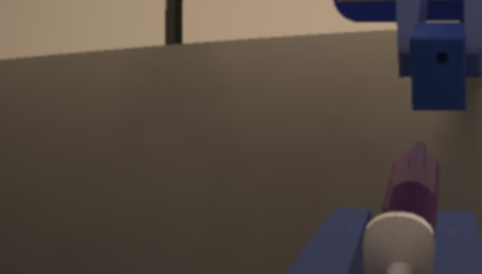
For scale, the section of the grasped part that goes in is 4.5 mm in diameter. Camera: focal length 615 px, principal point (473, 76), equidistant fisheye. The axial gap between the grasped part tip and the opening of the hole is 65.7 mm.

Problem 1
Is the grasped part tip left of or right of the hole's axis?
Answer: Left
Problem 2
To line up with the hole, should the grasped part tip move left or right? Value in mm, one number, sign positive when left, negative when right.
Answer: -4.8
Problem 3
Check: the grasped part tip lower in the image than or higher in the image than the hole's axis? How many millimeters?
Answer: Lower, 9.9 mm
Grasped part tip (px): (419, 146)
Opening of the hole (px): (442, 58)
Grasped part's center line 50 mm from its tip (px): (405, 235)
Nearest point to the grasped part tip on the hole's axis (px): (436, 113)
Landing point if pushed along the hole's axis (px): (430, 83)
